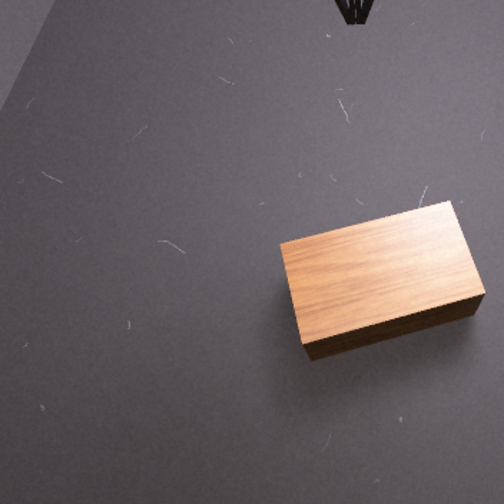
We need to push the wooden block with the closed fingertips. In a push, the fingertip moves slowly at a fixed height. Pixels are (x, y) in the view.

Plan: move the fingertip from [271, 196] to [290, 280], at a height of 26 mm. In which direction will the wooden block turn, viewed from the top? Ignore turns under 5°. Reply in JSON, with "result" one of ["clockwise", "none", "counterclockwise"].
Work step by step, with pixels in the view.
In the view, it goes mostly down.
The center of mass is at [380, 280]. Projected to the push's height, it's at [380, 275].
The push's line passes left of the center of mass.
Pushing down, left of the center of mass, turns it counterclockwise.
Answer: {"result": "counterclockwise"}
